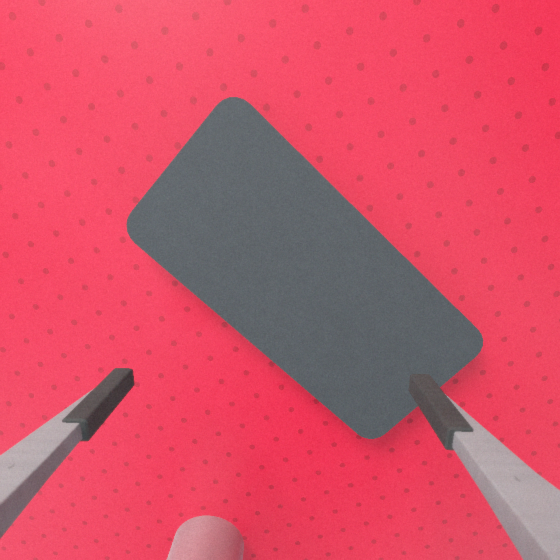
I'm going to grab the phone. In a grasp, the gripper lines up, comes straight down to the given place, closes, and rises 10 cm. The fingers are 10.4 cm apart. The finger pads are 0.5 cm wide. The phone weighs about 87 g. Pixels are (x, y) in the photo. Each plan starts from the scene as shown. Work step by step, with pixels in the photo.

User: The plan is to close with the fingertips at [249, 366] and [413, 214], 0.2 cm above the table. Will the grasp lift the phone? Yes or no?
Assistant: Way in: clear.
The fingers overlap it by 0.7 cm from their tips.
Width at the pads: 7.4 cm
Once gripped, the pads press on it head-on.
Weight: about 87 g
Center of mass: [309, 284], 1.0 cm horizontally from the middle of where it's gripped
The pads can hold that.
Answer: Yes

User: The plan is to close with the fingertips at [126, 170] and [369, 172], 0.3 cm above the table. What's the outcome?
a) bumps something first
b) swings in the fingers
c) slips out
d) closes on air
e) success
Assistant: Way in: clear.
The fingers overlap it by 0.6 cm from their tips.
They meet a corner or a slope.
That's too steep for friction to hold.
Answer: c

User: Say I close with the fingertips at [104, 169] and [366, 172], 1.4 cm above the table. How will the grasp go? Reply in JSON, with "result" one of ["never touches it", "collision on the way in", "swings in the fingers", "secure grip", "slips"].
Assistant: Way in: clear.
Between the pads: nothing. They close 0.5 cm short of it.
Answer: {"result": "never touches it"}
